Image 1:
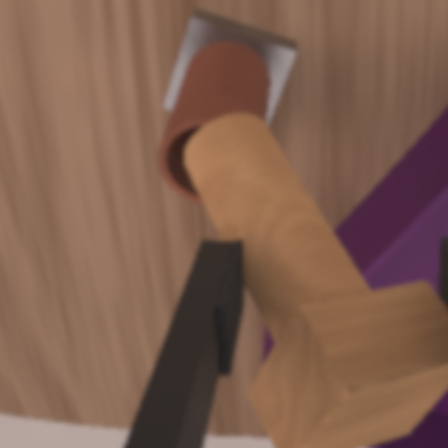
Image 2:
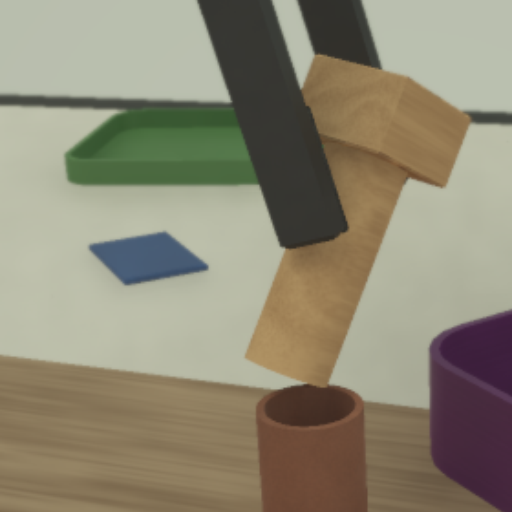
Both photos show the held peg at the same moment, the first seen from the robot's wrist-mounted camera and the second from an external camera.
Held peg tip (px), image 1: (227, 147)
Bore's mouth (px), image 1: (209, 163)
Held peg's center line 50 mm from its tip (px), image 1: (346, 355)
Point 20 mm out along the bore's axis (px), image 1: (196, 222)
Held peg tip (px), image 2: (285, 372)
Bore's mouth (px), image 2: (309, 406)
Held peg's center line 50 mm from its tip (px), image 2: (373, 140)
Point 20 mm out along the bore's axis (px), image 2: (304, 312)
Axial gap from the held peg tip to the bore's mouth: 5 mm
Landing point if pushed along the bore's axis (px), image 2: (286, 392)
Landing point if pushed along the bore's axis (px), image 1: (229, 135)

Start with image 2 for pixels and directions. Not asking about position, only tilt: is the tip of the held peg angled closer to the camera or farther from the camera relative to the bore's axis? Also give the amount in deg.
Closer, 18.9°

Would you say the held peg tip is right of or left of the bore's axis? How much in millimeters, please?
Left, 4 mm

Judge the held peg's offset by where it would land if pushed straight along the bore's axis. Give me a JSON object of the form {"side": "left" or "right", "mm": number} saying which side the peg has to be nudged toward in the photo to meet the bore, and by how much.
{"side": "right", "mm": 4}

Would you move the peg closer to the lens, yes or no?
Yes

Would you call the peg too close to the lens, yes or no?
No

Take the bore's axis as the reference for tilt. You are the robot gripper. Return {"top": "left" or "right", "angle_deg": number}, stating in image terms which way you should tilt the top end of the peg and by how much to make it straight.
{"top": "left", "angle_deg": 24.1}

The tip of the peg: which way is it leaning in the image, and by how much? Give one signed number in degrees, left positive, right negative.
24.1°

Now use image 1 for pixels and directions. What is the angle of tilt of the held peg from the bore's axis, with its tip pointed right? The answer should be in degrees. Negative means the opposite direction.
-28.9

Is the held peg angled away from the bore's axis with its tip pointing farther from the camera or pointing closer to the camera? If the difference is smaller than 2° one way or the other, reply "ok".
Closer

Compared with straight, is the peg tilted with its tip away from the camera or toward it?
It's tilted with its tip toward the camera.
